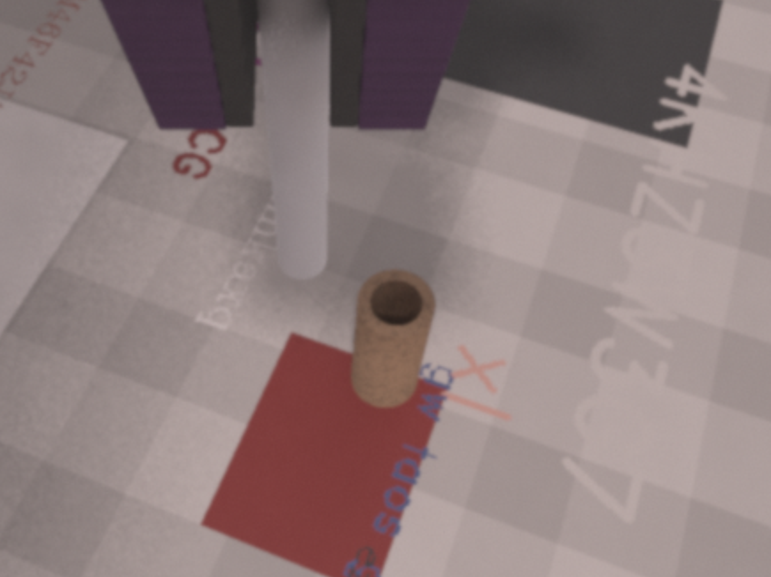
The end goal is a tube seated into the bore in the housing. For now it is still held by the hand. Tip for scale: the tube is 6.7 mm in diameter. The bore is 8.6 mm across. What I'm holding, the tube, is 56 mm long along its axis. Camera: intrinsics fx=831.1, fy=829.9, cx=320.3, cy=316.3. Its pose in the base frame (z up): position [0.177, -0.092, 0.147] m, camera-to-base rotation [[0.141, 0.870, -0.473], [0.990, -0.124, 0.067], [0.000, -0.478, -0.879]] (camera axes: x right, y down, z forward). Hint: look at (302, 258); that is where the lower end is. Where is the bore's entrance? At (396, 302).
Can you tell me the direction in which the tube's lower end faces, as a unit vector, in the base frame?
[0.00, 0.00, -1.00]

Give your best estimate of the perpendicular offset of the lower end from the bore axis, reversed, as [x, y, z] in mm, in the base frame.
[-2.1, 15.3, 0.0]

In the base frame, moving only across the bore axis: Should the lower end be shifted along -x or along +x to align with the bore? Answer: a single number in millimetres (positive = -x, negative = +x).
2.1

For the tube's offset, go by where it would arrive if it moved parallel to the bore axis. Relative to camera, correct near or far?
Far

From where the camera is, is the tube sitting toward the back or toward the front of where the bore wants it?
front

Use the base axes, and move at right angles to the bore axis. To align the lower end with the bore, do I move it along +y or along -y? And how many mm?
15.3 mm +y

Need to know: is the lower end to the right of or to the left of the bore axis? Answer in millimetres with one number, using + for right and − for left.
-14.5

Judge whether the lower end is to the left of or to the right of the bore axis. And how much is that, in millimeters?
14.5 mm left
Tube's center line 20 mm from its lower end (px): (299, 167)
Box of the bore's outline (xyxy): [369, 280, 422, 326]
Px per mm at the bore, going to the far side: 5.3
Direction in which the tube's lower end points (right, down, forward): [0.00, 0.48, 0.88]
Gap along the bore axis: 19.9 mm
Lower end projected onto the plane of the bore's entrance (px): (304, 325)
